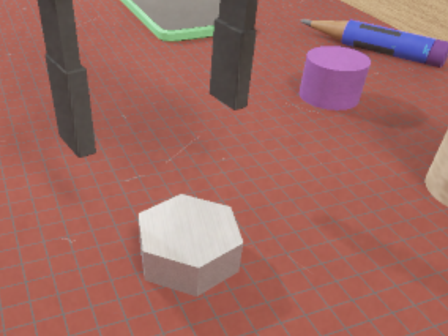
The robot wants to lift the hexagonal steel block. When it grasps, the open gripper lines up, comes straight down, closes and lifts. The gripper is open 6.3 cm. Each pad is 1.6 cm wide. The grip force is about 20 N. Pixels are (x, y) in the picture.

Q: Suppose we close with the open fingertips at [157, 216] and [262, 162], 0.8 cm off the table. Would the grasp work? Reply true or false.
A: false
